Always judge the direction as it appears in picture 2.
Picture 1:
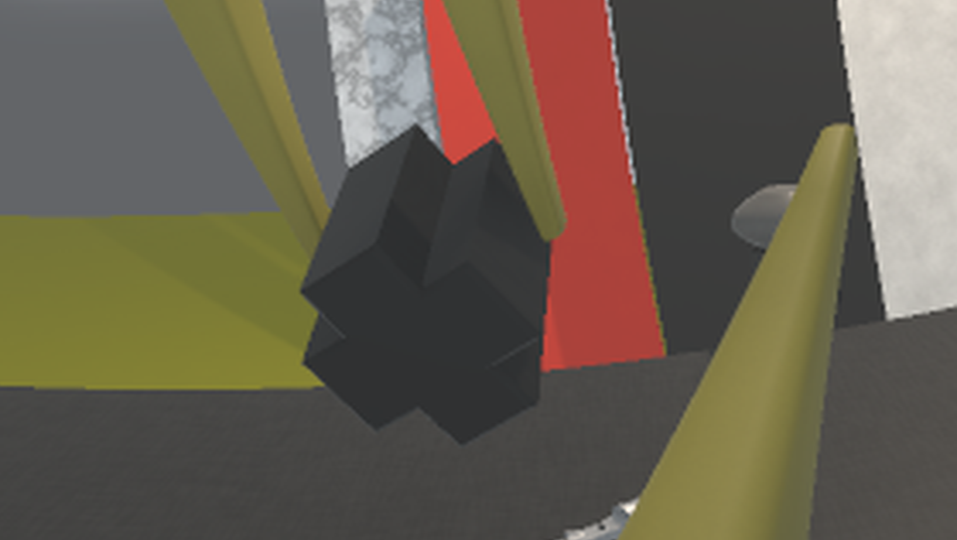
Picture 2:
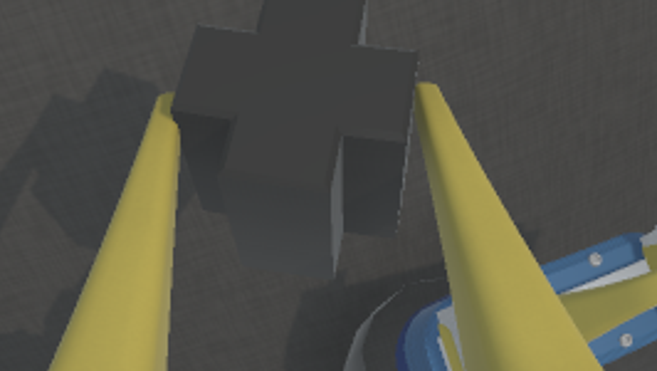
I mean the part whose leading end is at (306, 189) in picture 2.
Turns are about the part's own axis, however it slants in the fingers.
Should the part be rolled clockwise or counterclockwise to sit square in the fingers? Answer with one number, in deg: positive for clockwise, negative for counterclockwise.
-13
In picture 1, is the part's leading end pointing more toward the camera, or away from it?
Toward
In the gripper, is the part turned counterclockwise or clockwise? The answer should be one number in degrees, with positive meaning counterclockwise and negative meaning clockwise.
-13
